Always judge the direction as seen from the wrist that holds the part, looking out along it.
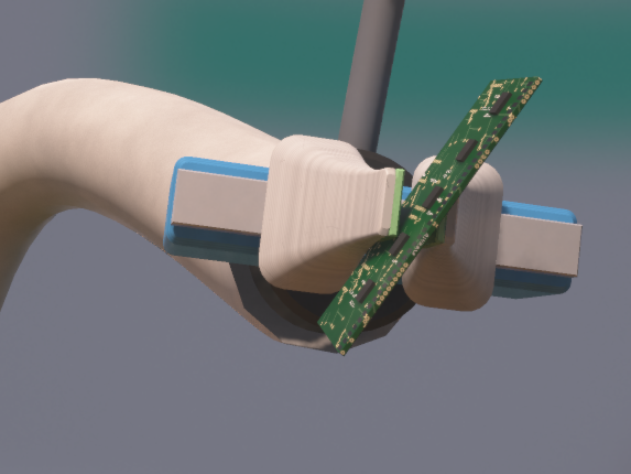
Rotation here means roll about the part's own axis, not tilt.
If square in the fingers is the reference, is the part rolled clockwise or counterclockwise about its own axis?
Counterclockwise

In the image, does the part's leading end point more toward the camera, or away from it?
Toward
